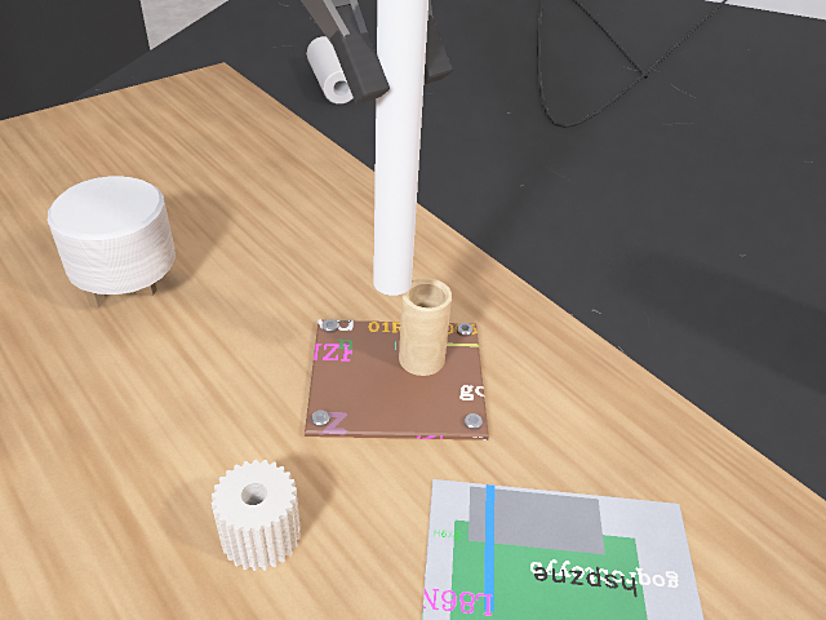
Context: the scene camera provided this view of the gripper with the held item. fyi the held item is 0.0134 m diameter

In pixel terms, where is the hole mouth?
(427, 293)

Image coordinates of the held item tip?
(392, 282)

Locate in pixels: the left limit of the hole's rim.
(408, 292)

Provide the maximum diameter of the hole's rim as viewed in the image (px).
37 px

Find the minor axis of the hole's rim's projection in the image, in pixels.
24 px

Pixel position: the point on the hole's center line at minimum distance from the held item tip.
(429, 269)

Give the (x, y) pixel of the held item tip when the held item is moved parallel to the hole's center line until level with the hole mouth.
(391, 307)

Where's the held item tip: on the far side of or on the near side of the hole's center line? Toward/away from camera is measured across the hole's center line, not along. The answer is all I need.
near side

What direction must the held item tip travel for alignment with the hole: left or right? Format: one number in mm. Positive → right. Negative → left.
12.7

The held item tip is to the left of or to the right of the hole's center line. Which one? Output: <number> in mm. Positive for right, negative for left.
-12.7
